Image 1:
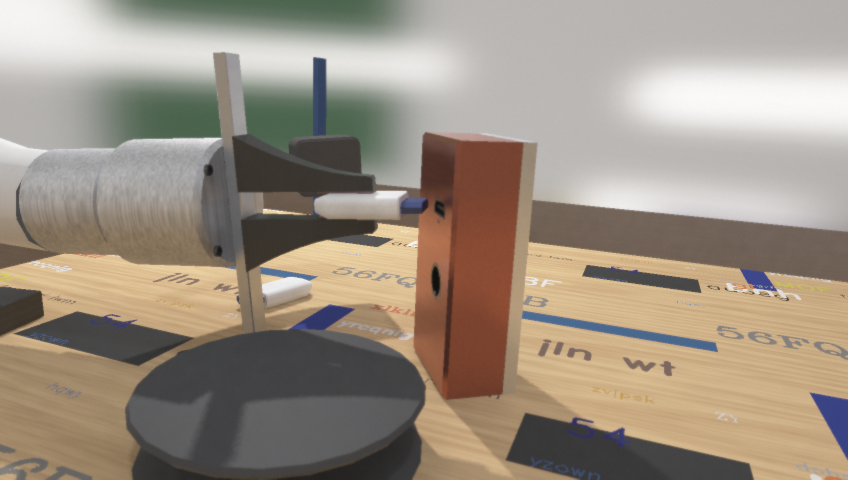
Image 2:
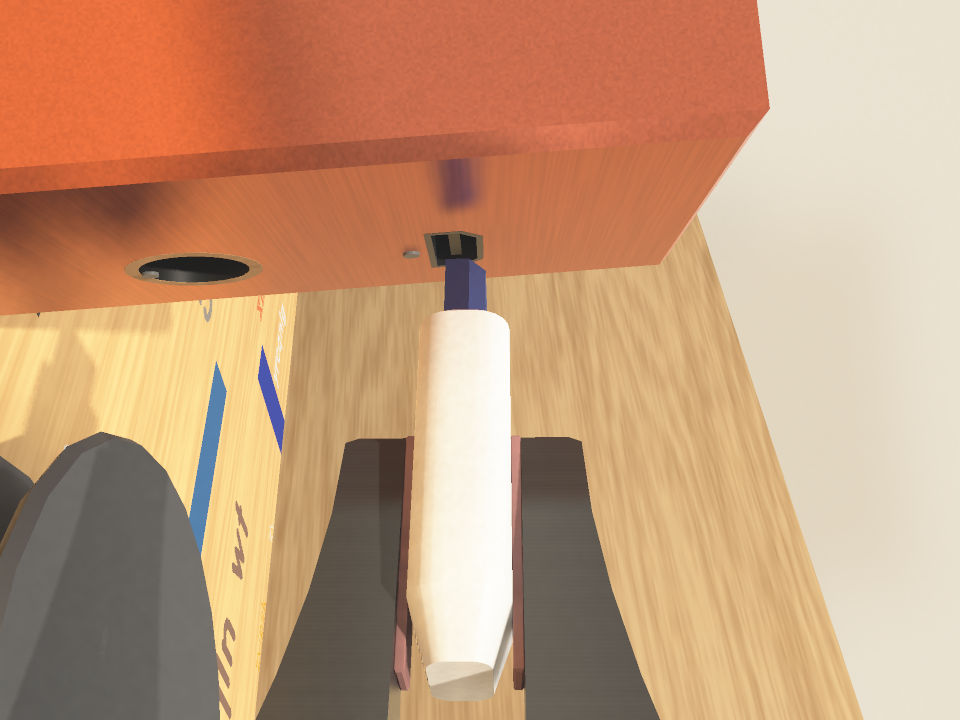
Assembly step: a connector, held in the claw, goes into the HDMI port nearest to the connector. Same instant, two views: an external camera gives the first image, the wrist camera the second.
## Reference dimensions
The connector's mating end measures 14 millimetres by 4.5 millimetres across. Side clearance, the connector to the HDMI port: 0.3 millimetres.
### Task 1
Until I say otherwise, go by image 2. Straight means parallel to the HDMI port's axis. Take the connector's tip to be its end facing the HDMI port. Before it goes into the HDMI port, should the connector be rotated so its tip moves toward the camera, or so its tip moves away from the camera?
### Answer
It should be rotated so its tip moves toward the camera.

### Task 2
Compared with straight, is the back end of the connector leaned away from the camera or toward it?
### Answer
Toward the camera

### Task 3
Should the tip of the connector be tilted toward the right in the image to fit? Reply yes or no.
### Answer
no

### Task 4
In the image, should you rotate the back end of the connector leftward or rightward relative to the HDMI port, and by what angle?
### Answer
Rightward, 4°

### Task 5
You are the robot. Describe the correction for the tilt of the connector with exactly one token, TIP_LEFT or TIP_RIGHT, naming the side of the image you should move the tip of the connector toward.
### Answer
TIP_LEFT

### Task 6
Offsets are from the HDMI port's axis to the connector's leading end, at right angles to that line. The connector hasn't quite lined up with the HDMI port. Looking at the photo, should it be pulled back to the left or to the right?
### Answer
It should be pulled back to the left.

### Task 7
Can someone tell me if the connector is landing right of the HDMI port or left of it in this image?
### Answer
It's landing right of it.

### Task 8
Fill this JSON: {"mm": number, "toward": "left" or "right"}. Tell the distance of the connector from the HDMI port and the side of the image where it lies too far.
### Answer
{"mm": 1.0, "toward": "right"}

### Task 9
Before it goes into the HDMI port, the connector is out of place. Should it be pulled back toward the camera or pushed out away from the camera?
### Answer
Pushed out
